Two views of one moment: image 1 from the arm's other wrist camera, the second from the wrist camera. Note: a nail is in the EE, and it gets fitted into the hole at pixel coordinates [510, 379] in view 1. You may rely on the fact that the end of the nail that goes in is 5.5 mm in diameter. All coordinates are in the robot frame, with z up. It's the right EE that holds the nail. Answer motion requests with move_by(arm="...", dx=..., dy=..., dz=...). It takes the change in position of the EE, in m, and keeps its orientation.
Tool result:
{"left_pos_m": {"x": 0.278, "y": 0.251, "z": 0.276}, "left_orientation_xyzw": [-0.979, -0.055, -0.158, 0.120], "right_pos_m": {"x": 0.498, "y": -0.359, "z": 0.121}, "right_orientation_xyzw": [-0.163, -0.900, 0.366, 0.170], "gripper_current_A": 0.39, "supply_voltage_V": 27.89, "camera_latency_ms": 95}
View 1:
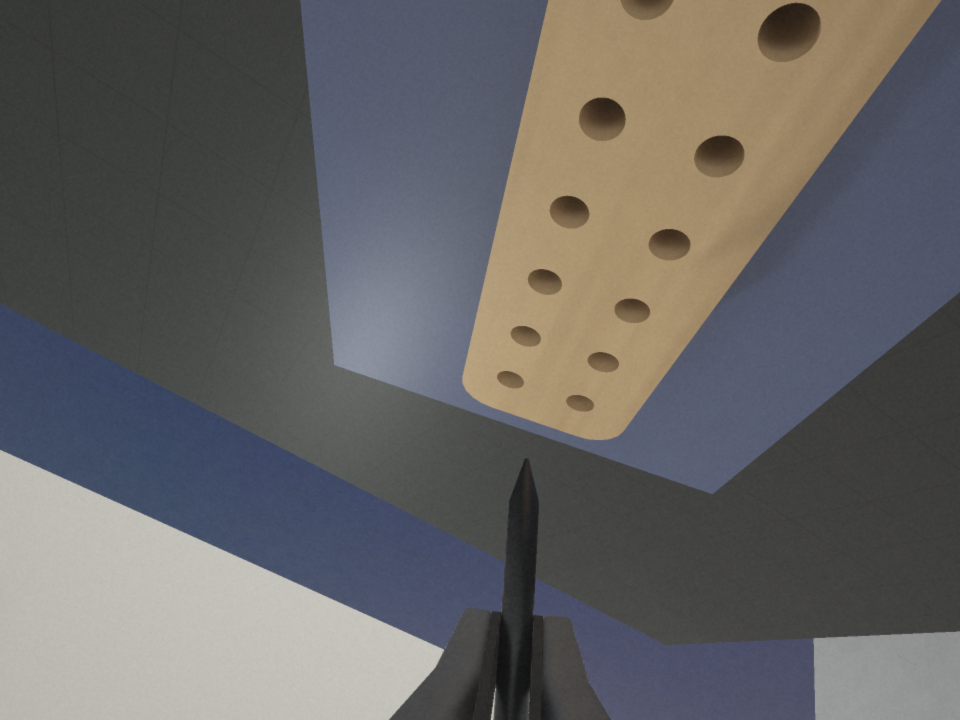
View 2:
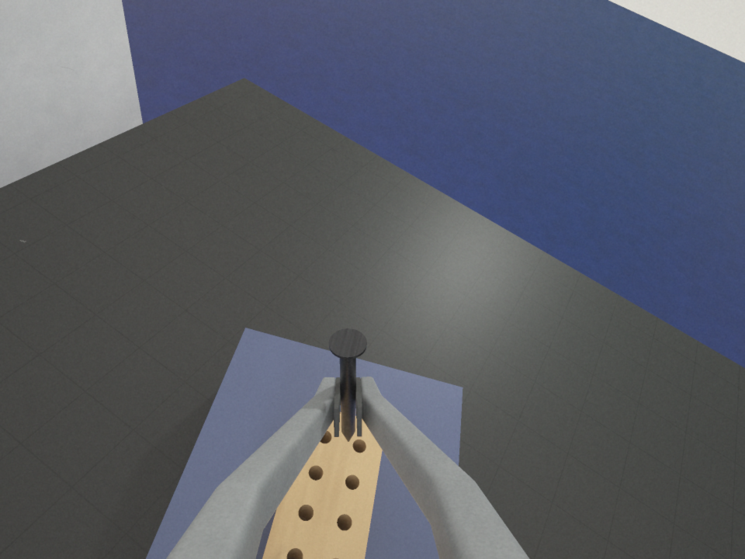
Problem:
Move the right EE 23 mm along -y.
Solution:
move_by(arm="right", dx=0.000, dy=-0.023, dz=0.000)
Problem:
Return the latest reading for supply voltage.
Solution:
27.89 V
